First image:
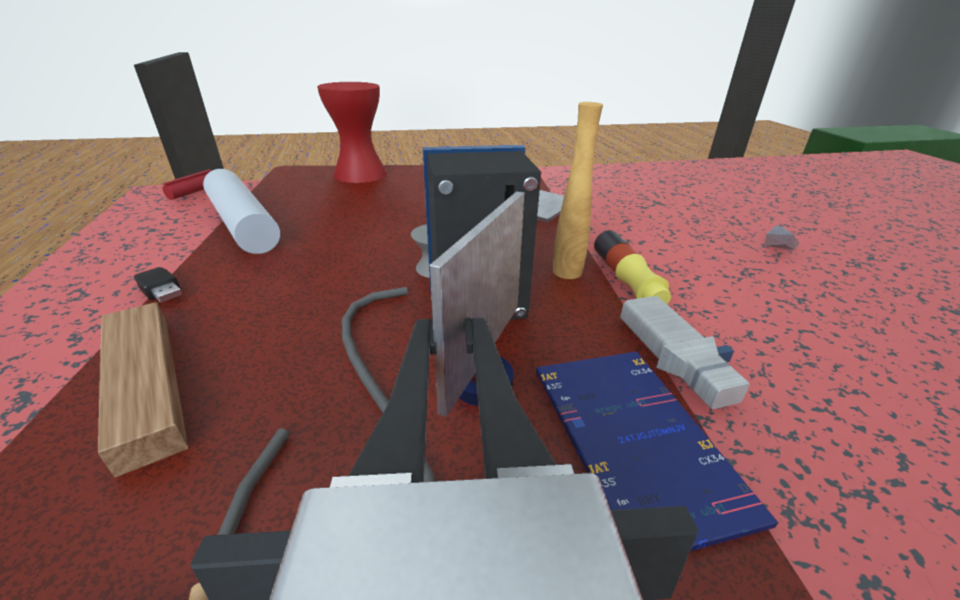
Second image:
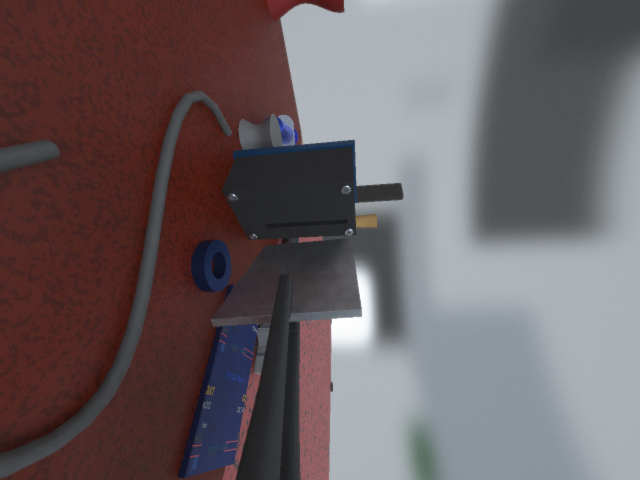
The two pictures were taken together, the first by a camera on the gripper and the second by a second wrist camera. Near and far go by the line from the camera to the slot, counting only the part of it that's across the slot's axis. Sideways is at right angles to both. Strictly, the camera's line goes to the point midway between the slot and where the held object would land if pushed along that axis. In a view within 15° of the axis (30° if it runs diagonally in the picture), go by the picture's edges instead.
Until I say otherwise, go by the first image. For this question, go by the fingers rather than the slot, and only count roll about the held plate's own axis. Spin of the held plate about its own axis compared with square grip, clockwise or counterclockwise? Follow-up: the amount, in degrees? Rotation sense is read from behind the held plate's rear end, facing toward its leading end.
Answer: 0 degrees
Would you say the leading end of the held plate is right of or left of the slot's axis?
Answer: Right
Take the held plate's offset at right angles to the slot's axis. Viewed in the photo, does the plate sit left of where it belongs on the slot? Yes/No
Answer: No
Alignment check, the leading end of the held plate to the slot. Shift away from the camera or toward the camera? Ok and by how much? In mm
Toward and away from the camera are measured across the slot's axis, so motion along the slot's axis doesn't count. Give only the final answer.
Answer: 2.5 mm away
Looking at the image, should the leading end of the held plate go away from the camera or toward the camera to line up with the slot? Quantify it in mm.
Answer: 2.5 mm away
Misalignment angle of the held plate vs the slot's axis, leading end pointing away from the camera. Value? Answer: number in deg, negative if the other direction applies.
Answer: +19
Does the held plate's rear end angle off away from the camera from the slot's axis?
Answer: No
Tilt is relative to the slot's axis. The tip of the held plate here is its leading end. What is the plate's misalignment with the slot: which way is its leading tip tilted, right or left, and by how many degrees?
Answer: Right, 26 degrees
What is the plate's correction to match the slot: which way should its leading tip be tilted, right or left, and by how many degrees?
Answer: Left, 26 degrees
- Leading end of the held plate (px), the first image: [517, 253]
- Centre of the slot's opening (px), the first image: [507, 243]
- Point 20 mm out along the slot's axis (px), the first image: [516, 261]
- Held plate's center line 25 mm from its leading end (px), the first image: [499, 274]
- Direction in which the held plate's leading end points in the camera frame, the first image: [0.36, -0.47, 0.81]
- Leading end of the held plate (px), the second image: [308, 244]
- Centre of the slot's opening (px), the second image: [305, 224]
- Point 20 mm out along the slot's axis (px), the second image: [303, 245]
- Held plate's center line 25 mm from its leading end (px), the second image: [303, 258]
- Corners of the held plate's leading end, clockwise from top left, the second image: [265, 245], [351, 237], [351, 242], [266, 250]
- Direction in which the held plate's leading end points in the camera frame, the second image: [0.05, -0.33, 0.94]
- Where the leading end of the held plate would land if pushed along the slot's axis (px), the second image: [310, 224]
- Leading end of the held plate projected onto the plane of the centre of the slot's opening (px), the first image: [508, 237]
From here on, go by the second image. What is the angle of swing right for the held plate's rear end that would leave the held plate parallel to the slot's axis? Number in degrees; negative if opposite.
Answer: +4
